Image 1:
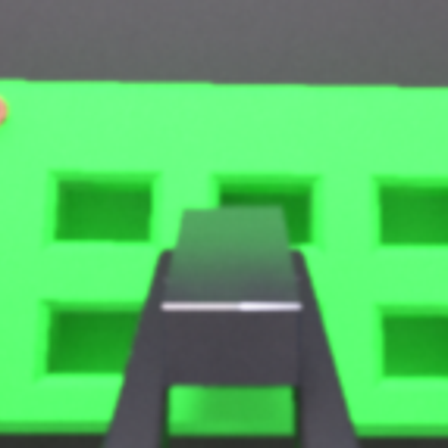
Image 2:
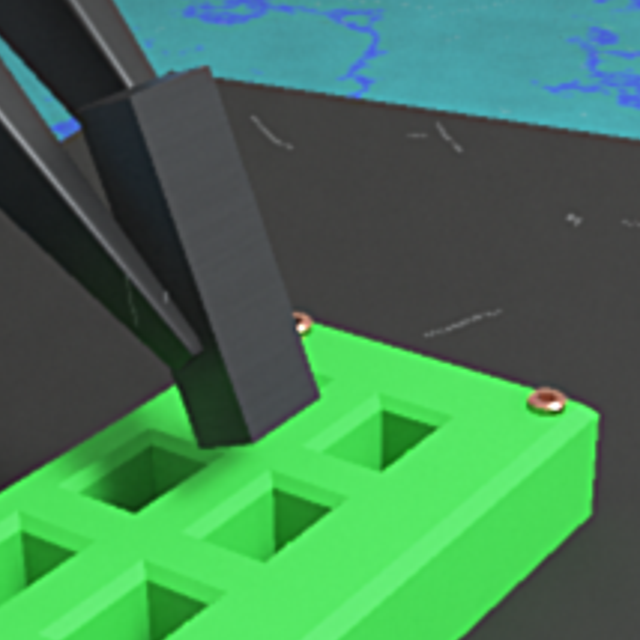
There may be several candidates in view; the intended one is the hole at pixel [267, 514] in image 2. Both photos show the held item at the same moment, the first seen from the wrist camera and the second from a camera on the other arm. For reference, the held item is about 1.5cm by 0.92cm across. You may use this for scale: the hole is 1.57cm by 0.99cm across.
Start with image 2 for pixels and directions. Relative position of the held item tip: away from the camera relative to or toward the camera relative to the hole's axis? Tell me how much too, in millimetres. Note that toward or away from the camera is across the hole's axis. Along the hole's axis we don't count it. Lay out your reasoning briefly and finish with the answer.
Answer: Bottom at (261, 424), hole at (267, 514)
Gap along the axis ≈ 9.2 mm
Pushed straight in, it lands at (264, 485)
Its miss has a component of 29.4 px away from the camera
Scale that way ≈ 4.04 px/mm
Offset = 29.4 / 4.04 = 7.3 mm
=> Away, 7.3 mm

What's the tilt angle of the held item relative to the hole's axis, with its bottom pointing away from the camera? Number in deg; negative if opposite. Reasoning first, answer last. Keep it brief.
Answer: If it were straight, the held item would be seen about 61° from end-on
It's seen about 75° from end-on
Its rear end leans 75 - 61 = 14° away from the camera, so its bottom points toward the camera
=> -14

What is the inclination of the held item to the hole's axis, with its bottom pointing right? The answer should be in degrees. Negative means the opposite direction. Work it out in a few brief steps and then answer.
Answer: Bottom at (261, 424)
30 mm back along its center line: (182, 200)
If it were straight, that would be at (253, 204)
The difference has a component of 71.8 px left
At about 8.36 px/mm, that's 71.8 / 8.36 = 8.6 mm
Its rear end leans asin(8.6 / 30) = 17° that way, so its bottom points right
=> 17
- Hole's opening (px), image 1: (266, 213)
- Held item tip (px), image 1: (231, 236)
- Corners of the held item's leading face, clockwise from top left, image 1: (181, 206), (281, 206), (281, 265), (181, 266)
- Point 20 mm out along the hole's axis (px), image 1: (272, 196)
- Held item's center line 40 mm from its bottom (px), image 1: (231, 333)
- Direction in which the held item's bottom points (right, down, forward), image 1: [-0.02, -0.08, 1.00]
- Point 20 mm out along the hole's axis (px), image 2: (262, 375)
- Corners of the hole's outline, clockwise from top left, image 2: (198, 530), (272, 477), (334, 499), (262, 554)
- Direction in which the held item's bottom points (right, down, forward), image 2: [0.28, 0.89, 0.35]
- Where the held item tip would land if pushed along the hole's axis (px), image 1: (230, 241)

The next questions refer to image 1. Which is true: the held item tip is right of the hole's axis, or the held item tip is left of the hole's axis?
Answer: Left

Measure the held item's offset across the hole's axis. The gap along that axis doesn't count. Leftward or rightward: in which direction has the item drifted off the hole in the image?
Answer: Leftward
